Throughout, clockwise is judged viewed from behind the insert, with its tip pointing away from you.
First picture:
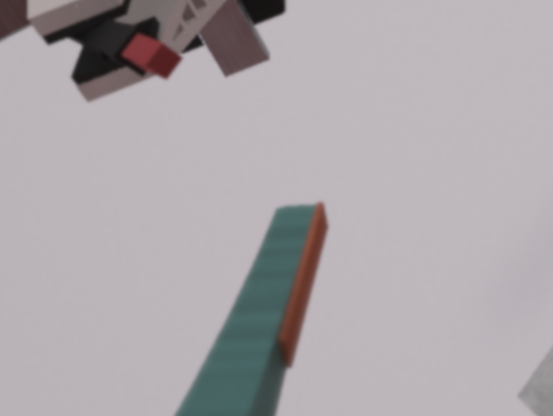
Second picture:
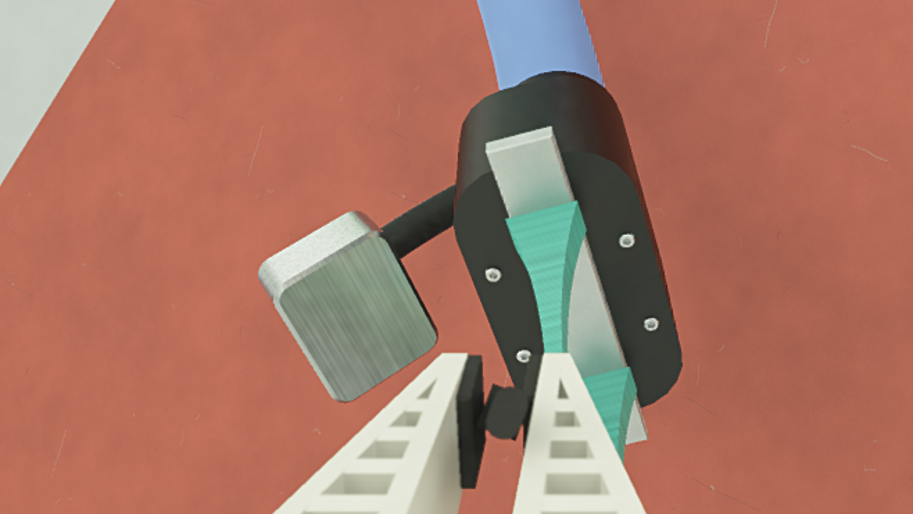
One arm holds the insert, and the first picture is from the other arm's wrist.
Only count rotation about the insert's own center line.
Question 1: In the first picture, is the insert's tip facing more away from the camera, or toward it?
toward

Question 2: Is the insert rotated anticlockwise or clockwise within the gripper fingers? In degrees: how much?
clockwise, 20.0°

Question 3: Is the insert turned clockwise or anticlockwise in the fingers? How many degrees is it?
clockwise, 20.0°
